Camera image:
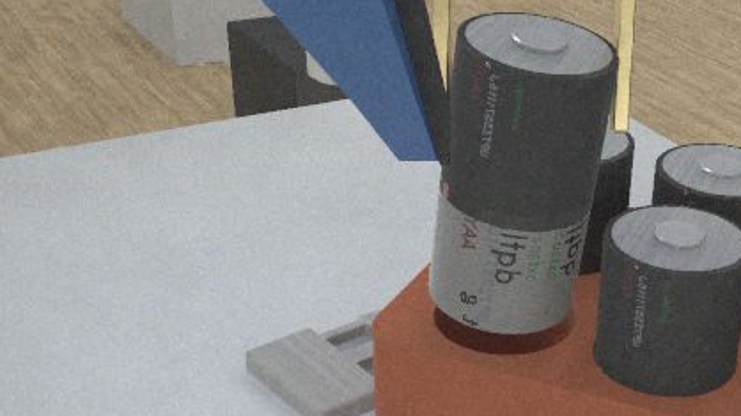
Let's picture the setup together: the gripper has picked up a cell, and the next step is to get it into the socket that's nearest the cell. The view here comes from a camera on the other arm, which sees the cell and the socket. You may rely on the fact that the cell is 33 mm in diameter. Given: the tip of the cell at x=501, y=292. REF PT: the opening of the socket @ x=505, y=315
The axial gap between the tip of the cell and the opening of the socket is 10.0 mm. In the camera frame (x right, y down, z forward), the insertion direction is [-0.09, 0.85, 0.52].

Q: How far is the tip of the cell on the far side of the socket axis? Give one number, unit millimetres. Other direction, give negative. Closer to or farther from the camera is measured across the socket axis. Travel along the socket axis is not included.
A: -6.0

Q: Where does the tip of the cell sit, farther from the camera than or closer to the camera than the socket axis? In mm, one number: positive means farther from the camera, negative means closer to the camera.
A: -6.0

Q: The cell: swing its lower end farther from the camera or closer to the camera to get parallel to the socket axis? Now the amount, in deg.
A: closer, 3.0 deg

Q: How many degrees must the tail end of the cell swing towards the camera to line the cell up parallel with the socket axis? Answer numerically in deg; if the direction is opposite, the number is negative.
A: -3.0

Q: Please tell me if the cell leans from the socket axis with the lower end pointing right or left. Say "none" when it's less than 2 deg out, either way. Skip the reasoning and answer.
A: left

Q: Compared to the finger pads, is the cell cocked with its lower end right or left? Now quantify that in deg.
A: left, 5.7 deg

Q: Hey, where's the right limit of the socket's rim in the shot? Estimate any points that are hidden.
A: x=575, y=318

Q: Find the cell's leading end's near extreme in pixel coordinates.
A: x=499, y=334

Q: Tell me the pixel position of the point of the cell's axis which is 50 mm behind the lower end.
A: x=531, y=93

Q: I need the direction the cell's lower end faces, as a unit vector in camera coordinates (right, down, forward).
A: [-0.20, 0.82, 0.54]

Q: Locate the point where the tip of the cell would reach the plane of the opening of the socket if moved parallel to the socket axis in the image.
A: x=499, y=329
